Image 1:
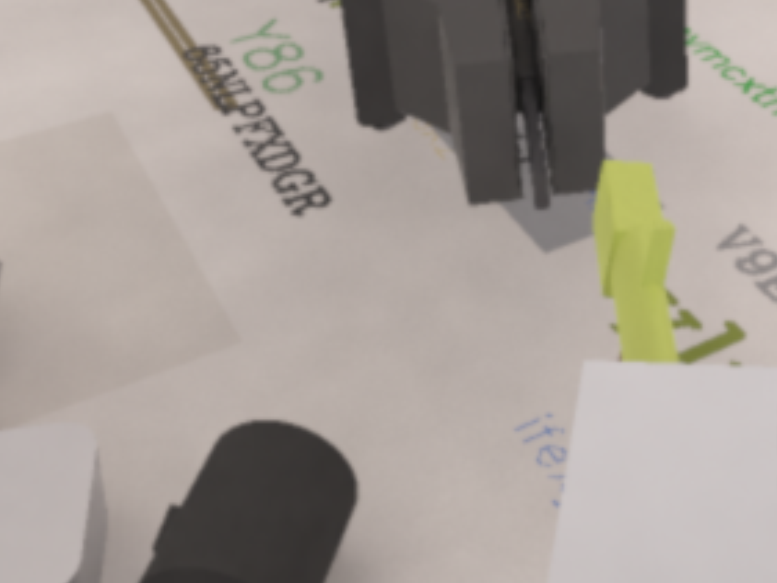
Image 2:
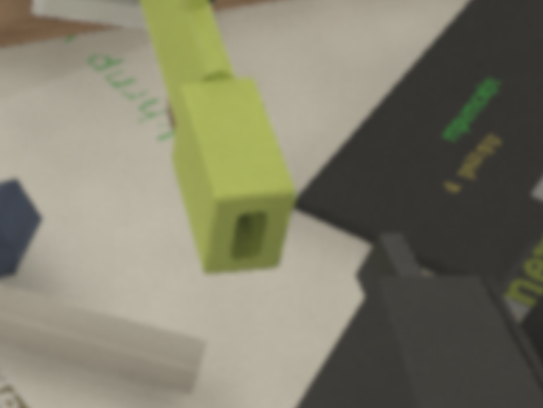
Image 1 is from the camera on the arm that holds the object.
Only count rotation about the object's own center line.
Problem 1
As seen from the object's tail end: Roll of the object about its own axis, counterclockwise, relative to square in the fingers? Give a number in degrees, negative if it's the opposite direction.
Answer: -11

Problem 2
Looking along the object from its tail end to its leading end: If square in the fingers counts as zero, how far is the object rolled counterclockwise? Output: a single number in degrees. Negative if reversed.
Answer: -11
